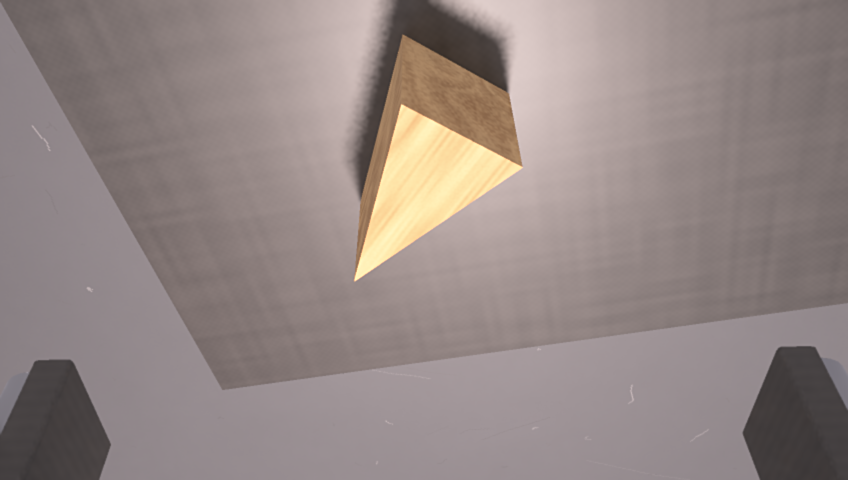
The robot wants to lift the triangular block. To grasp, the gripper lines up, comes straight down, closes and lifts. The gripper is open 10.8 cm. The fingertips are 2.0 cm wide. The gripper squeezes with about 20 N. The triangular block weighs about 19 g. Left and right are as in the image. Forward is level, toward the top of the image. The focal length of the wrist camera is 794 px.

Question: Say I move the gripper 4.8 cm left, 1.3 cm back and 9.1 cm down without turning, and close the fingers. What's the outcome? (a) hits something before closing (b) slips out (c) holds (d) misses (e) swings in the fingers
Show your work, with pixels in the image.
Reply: Open fingertips: (29, 156) and (444, 148)
Their height above the table: 1.8 cm
Way in: a finger hits the triangular block at (470, 149).
Answer: a
